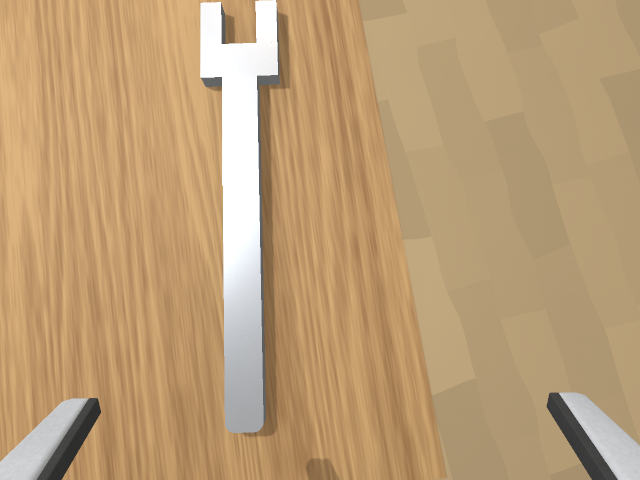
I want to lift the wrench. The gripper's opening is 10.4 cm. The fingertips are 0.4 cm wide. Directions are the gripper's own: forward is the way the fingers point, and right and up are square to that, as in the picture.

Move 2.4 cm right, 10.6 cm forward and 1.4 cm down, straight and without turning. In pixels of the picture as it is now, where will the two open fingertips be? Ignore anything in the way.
[259, 263] and [492, 260]

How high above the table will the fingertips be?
0.0 cm

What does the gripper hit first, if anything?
The wrench

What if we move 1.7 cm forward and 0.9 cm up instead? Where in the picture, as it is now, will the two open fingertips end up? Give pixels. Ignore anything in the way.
[122, 331] and [523, 326]

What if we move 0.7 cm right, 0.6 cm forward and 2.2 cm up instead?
[124, 307] and [582, 301]

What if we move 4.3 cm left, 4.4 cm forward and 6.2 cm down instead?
[66, 455] and [349, 451]
